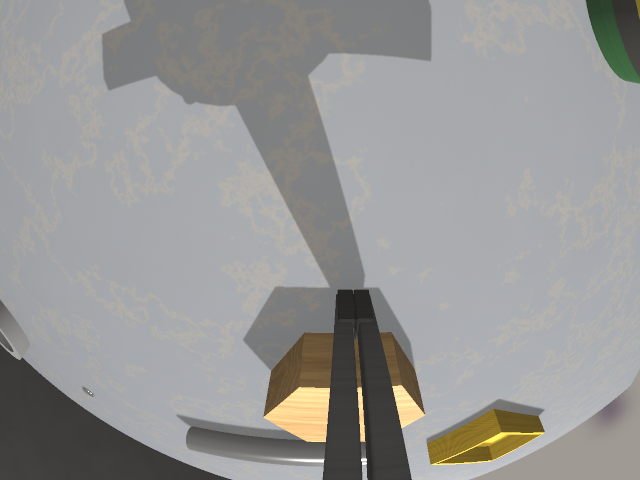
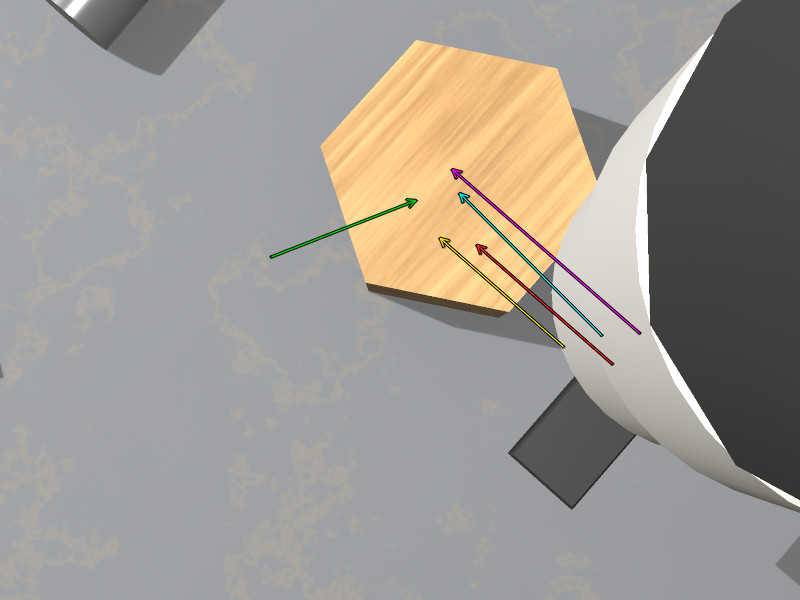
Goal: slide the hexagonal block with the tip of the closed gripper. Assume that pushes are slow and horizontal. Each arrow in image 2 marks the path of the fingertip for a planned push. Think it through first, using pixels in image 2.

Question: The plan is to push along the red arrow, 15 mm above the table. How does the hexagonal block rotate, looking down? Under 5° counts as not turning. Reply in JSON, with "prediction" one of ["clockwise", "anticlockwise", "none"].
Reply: Center of mass: (458, 184)
Path: (612, 364) to (477, 245)
Looking along the push, its line passes 10 mm left of the center of mass.
Pushing on the left turns it clockwise.
Answer: {"prediction": "clockwise"}
